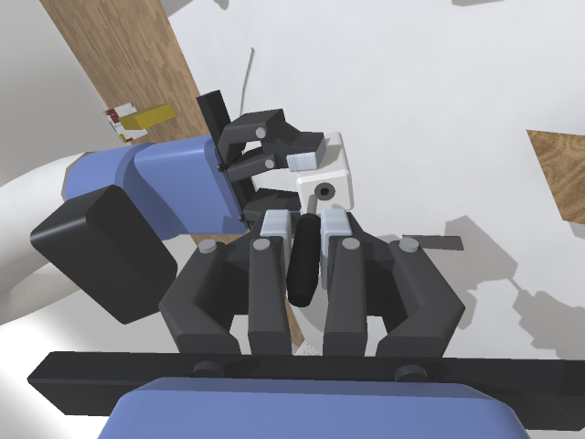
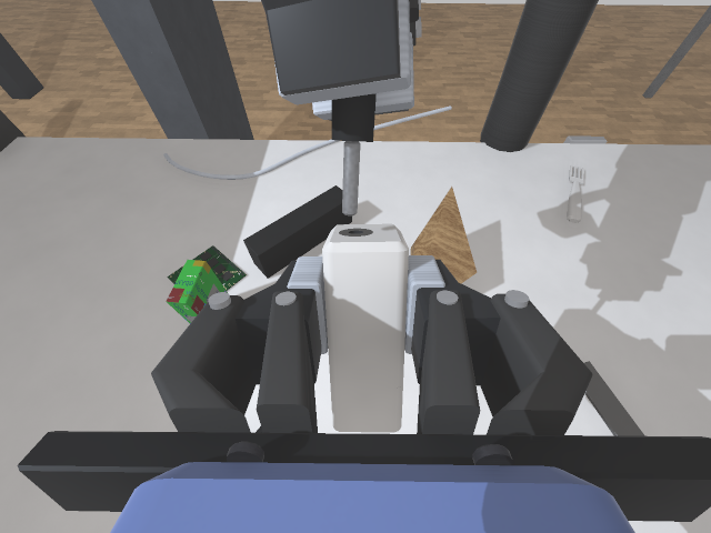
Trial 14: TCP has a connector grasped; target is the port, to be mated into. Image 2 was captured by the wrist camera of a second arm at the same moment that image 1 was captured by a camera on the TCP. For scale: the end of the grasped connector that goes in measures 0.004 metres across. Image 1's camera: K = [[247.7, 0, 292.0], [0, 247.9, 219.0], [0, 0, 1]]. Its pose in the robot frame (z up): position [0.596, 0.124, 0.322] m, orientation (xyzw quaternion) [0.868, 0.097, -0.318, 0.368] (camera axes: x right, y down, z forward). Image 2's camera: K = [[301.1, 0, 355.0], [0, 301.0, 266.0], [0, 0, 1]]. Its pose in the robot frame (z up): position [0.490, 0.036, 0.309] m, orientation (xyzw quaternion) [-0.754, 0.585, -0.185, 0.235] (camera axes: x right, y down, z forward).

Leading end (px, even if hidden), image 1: (313, 197)
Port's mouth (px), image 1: (324, 191)
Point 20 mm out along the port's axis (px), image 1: (325, 215)
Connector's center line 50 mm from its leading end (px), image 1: (300, 292)
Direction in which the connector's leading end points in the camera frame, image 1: [0.14, -0.64, 0.76]
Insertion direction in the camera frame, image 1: [0.09, -0.58, 0.81]
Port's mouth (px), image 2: (356, 232)
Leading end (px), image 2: (349, 214)
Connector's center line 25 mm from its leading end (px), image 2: (353, 107)
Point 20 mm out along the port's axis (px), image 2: (354, 158)
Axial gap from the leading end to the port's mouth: 6.0 mm
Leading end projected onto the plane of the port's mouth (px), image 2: (350, 236)
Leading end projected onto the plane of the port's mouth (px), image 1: (313, 190)

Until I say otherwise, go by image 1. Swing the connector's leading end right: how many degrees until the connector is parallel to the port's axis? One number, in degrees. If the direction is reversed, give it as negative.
-3

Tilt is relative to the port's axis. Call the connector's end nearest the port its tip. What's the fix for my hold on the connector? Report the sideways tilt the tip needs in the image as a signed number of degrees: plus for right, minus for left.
-3°

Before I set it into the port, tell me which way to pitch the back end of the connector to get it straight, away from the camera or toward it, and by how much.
Toward the camera by 4°

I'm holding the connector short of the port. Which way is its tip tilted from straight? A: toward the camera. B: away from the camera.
A

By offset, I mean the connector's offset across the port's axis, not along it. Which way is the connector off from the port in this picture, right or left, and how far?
Left, 5.2 mm
